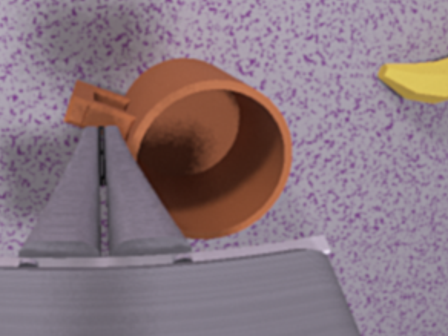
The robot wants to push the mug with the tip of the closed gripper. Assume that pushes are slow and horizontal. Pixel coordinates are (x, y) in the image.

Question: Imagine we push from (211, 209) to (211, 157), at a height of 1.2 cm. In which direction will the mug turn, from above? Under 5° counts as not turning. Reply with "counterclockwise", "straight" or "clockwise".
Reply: counterclockwise

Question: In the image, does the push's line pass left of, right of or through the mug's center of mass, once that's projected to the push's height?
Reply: Right of it

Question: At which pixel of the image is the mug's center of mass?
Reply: (181, 132)

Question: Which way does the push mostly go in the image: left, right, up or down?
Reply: up
